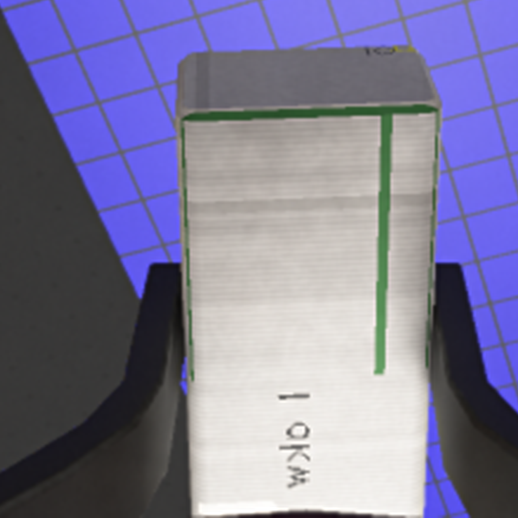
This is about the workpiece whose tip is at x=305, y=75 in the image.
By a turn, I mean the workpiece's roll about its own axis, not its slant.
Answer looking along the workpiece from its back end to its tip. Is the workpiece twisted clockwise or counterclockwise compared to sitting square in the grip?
clockwise
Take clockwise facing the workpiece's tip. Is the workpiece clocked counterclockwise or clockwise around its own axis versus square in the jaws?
counterclockwise
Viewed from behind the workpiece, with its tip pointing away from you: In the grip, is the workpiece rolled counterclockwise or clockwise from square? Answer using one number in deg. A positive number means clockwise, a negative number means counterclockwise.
4
